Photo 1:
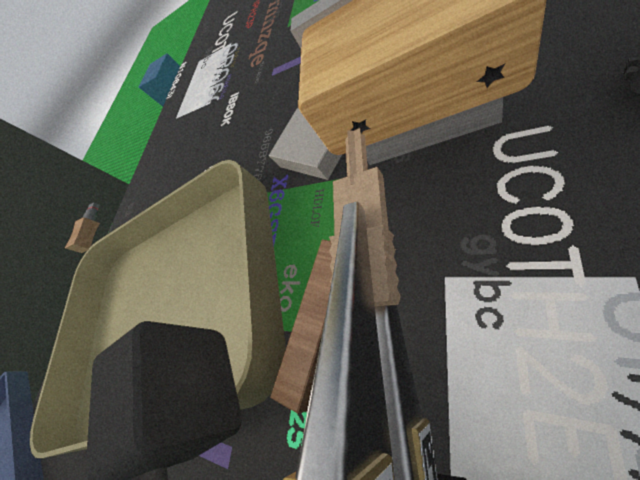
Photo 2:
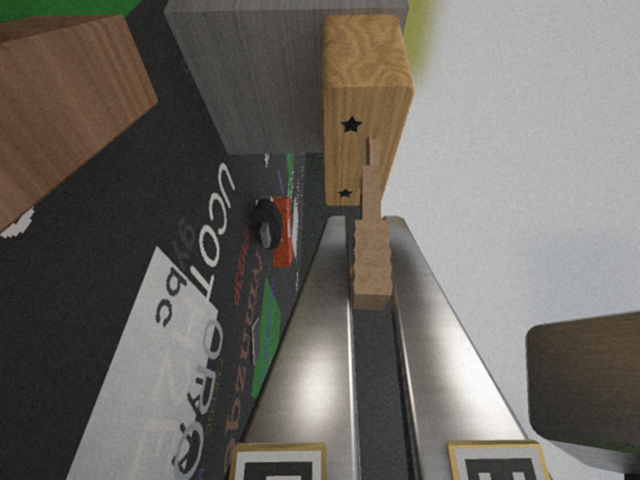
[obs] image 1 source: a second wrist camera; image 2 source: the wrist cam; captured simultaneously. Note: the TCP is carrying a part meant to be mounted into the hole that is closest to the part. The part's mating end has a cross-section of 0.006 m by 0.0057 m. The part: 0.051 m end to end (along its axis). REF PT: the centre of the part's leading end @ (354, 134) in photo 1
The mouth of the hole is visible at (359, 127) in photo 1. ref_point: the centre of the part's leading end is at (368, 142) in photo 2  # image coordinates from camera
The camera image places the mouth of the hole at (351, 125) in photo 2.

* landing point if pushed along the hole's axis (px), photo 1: (353, 116)

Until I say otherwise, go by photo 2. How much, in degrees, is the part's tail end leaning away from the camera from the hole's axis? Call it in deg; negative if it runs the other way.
-2

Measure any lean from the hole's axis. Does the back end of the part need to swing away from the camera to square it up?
Yes
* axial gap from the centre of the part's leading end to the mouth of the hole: 7.7 mm
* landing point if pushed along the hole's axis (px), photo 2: (366, 125)
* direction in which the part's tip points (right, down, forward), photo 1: [-0.02, -0.94, 0.35]
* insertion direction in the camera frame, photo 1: [0.00, -0.91, 0.42]

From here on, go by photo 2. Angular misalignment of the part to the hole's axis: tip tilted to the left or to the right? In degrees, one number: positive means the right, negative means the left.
4

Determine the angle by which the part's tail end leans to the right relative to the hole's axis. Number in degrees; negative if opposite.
-4
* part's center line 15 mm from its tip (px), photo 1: (357, 176)
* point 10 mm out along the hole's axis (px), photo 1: (361, 150)
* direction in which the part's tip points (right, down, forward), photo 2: [0.07, -0.89, 0.46]
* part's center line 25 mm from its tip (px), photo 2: (369, 208)

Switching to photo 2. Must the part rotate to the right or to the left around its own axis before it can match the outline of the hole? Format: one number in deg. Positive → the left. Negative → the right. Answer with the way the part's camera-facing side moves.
-3

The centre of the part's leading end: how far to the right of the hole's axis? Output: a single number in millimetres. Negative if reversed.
5.1

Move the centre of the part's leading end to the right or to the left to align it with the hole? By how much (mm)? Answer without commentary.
left, 5.1 mm
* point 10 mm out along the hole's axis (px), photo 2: (353, 148)
